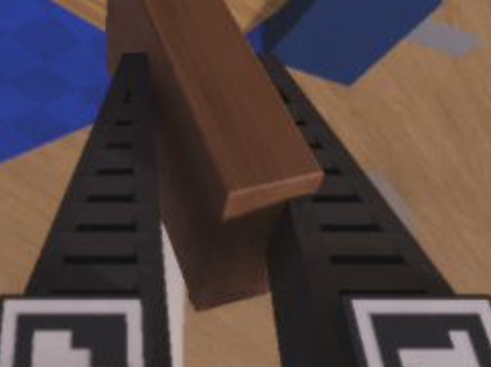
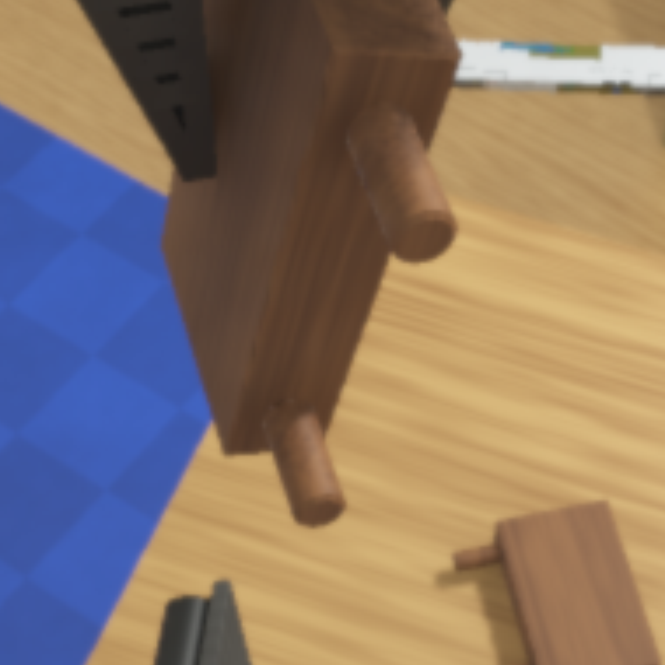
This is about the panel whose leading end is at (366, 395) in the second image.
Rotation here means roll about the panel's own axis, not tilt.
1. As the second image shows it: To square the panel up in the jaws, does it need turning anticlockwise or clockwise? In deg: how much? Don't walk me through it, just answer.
anticlockwise, 15°

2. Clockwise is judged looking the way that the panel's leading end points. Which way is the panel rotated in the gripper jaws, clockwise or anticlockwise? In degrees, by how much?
anticlockwise, 15°

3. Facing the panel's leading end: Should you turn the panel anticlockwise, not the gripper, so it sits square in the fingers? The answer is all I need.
yes

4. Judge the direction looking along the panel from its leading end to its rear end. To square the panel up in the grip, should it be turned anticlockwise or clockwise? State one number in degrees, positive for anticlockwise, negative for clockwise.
+15
